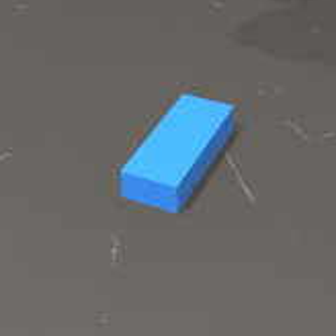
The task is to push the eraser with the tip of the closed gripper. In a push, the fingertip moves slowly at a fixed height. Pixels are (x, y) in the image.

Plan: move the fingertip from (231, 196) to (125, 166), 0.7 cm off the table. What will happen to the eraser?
It slides, and turns clockwise by about 55° (seen from above).
